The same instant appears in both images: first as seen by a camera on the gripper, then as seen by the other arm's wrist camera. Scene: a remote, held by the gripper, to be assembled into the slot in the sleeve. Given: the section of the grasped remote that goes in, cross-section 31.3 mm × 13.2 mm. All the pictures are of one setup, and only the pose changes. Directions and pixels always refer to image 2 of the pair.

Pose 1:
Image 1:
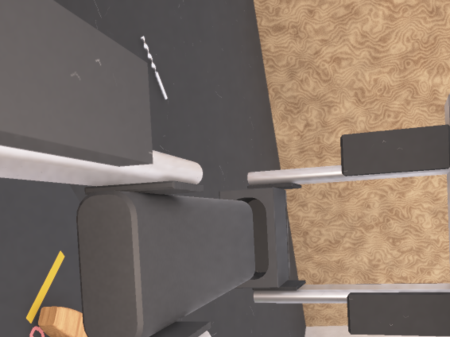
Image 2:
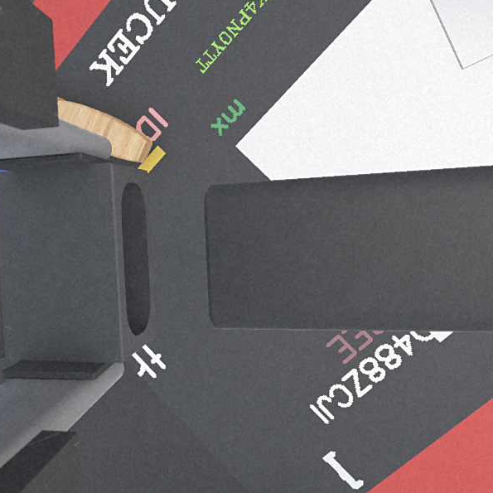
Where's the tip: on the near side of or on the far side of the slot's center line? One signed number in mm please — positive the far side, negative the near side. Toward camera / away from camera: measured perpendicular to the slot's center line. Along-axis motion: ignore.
0

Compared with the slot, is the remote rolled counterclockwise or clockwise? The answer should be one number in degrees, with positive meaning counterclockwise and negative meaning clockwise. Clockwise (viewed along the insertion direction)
0

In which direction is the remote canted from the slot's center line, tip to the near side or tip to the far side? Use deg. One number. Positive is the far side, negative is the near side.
0

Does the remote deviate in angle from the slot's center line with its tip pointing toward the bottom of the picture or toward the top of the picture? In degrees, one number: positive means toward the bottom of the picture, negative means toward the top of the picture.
0

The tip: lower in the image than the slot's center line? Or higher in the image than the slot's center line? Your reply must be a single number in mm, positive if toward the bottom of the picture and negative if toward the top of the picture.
0

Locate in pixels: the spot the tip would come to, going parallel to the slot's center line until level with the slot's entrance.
(136, 258)

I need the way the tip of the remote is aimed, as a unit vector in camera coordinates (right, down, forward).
[-0.96, 0.03, 0.29]

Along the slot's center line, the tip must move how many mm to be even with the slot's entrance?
17 mm

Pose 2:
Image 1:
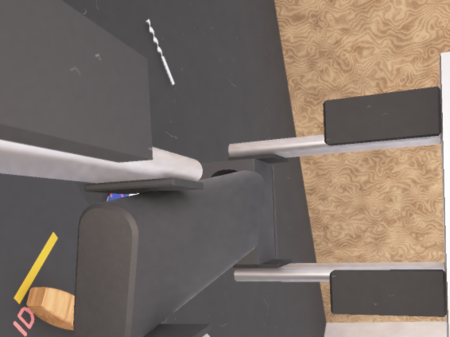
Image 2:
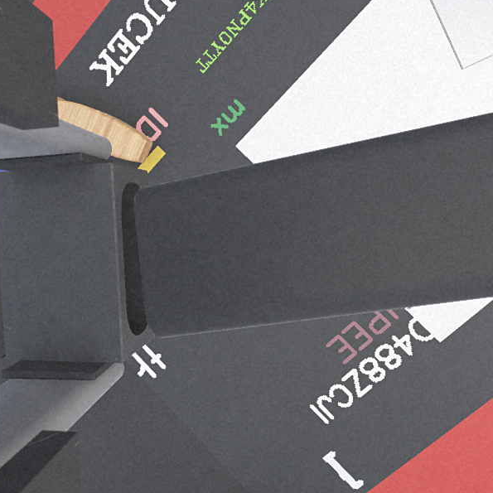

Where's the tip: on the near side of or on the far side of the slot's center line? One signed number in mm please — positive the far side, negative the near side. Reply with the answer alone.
-9

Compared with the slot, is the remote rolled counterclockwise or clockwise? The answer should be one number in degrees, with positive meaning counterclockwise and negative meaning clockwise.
-13

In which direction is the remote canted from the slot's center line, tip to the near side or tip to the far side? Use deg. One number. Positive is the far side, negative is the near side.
1

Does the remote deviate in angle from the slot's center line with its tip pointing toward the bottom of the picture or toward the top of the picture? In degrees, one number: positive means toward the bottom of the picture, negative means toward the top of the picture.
8

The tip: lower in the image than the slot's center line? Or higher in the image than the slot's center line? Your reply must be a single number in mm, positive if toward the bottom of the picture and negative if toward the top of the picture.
1

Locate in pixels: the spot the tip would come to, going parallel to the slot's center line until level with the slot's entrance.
(122, 263)

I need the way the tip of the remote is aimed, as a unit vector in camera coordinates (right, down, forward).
[-0.94, 0.17, 0.30]

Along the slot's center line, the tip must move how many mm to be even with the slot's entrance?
6 mm

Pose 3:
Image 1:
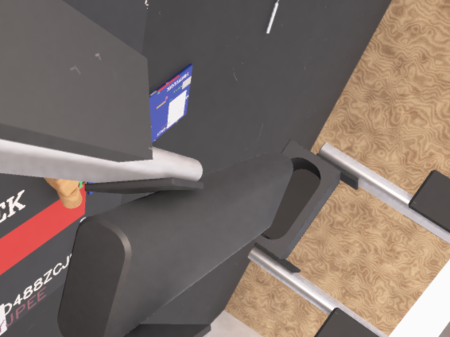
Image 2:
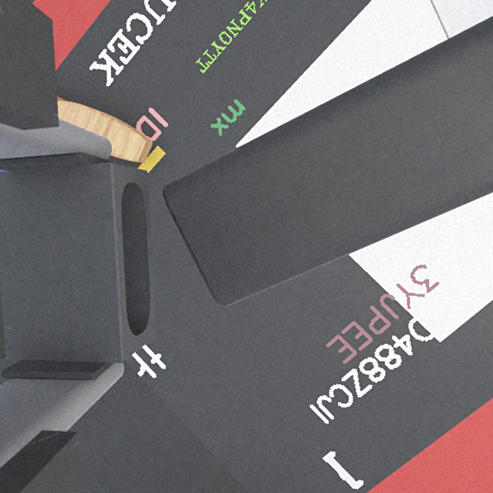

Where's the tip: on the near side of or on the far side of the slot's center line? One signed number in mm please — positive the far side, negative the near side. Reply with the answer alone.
5

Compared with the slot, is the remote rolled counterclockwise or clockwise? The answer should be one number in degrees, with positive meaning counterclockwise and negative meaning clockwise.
8

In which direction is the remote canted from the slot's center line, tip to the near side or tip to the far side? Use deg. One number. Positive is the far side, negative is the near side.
1

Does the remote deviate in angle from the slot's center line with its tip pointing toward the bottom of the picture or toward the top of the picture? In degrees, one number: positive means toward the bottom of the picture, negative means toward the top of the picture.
23

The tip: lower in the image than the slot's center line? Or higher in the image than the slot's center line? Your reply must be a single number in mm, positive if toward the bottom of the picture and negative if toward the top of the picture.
-2

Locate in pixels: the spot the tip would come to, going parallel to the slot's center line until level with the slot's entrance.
(143, 248)

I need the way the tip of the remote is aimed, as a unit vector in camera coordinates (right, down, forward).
[-0.87, 0.42, 0.27]

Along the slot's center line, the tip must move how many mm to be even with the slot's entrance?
12 mm

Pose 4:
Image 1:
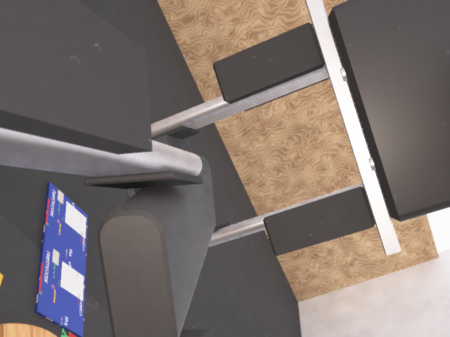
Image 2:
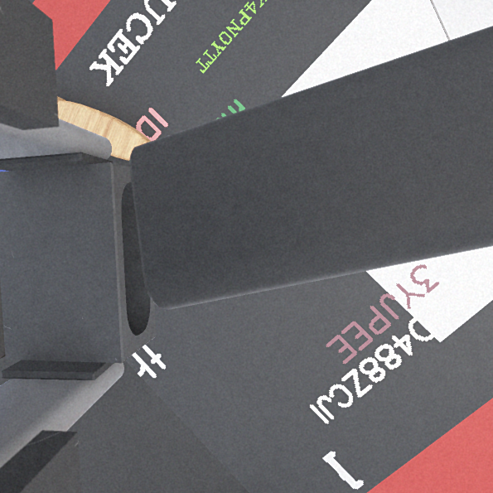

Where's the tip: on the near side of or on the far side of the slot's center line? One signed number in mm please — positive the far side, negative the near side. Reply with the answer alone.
-20

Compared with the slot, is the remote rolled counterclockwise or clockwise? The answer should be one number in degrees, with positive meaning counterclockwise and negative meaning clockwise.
-15

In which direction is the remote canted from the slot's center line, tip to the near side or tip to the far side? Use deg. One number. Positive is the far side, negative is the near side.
7

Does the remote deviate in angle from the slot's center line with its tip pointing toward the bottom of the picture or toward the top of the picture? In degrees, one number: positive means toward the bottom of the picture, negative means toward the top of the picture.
11

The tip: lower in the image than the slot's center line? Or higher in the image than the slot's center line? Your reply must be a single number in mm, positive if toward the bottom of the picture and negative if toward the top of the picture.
-6

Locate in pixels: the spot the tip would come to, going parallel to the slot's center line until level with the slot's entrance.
(101, 229)

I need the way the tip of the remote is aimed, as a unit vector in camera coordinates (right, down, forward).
[-0.89, 0.22, 0.39]

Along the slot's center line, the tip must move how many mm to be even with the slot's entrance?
10 mm

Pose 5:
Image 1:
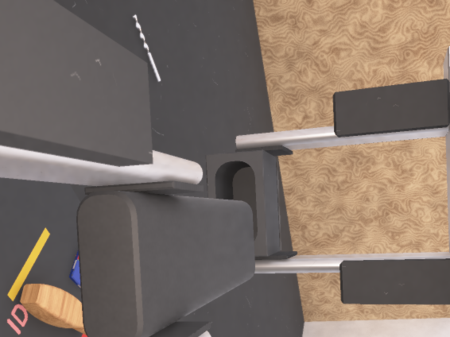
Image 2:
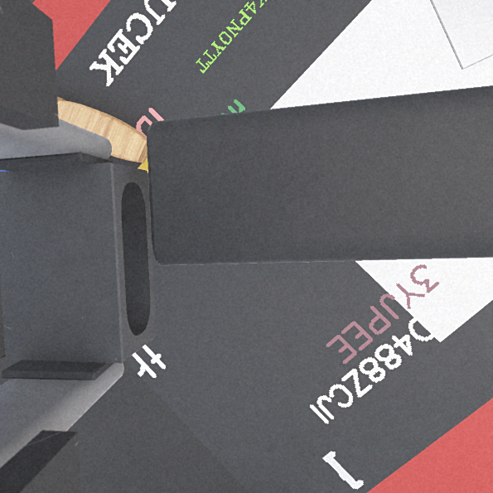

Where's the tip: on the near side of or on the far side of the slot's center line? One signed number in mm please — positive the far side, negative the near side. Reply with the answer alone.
-2

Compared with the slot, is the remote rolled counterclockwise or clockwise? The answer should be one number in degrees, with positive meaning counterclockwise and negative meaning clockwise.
0

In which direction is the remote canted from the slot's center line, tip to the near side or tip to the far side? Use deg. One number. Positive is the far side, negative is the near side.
0

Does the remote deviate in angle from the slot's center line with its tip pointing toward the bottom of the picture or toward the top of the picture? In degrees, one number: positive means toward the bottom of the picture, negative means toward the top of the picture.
0

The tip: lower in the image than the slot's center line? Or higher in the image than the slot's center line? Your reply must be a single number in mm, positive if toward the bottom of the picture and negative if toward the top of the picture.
-14

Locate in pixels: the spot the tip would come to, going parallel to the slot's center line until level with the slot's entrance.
(130, 196)

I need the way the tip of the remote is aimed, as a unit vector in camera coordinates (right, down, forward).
[-0.96, 0.03, 0.29]

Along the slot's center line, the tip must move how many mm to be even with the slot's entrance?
6 mm
